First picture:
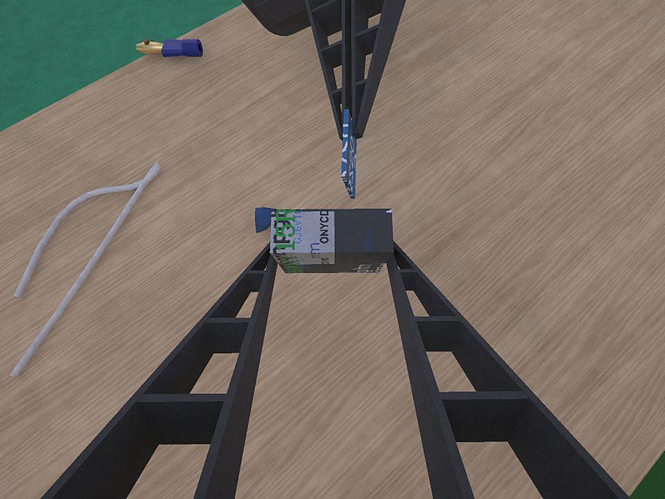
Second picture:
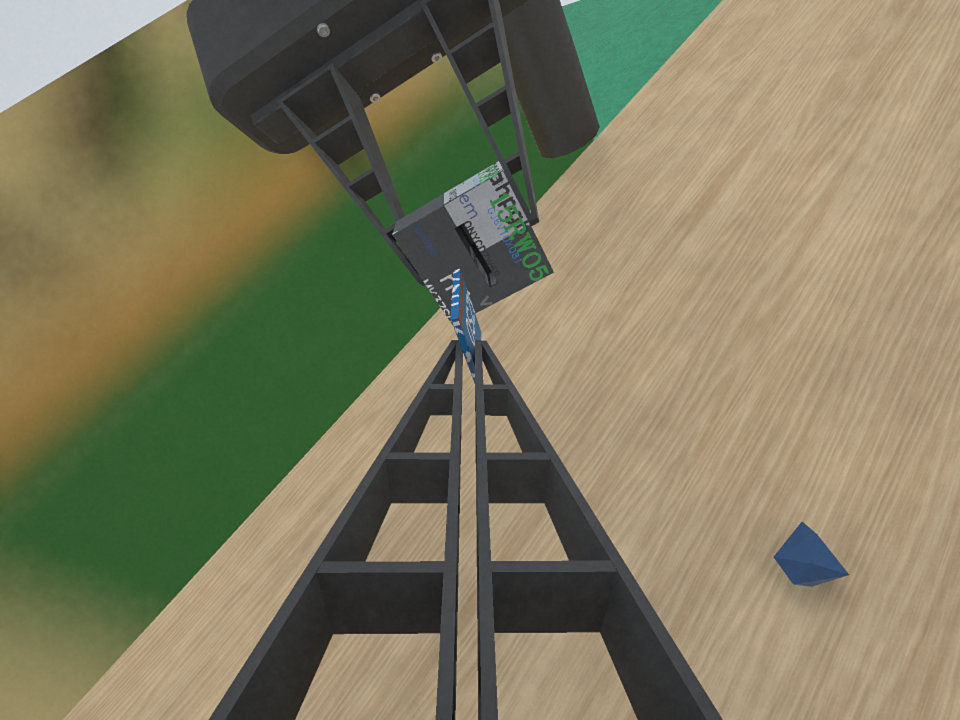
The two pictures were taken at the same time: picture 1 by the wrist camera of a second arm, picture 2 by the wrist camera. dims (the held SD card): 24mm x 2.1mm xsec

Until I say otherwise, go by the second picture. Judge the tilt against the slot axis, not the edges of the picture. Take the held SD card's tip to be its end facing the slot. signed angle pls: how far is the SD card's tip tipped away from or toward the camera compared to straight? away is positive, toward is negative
-2°
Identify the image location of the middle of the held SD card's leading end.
(468, 302)
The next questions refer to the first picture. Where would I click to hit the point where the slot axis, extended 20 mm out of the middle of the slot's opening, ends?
(331, 182)
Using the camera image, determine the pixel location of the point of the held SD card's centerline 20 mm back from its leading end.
(350, 148)
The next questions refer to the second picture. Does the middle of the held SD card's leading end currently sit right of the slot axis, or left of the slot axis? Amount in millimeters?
5 mm left
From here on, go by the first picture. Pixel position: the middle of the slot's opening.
(331, 226)
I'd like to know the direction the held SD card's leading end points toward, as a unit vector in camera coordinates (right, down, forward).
[-0.05, 0.97, -0.25]
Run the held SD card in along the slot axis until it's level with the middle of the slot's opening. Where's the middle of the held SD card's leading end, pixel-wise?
(349, 230)
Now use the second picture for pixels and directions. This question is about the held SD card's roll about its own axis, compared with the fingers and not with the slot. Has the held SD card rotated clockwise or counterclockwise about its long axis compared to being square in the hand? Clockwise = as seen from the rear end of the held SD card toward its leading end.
counterclockwise
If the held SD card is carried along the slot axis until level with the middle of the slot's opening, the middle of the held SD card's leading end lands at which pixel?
(466, 279)
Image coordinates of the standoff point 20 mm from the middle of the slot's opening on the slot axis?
(480, 278)
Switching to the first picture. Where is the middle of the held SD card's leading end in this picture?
(348, 188)
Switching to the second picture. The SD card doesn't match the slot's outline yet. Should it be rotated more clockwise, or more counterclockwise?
It should be rotated more counterclockwise.
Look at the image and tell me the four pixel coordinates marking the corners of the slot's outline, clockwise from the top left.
(454, 228), (463, 222), (498, 283), (489, 288)
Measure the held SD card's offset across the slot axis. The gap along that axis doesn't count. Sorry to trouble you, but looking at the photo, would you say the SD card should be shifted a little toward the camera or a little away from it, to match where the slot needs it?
toward
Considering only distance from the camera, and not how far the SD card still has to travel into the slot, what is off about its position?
It is too far from the camera
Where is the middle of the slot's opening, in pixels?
(477, 256)
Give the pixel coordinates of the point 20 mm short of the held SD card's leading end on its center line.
(467, 332)
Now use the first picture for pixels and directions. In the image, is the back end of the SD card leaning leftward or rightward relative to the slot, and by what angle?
Rightward, 3°
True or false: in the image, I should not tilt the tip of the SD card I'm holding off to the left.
True
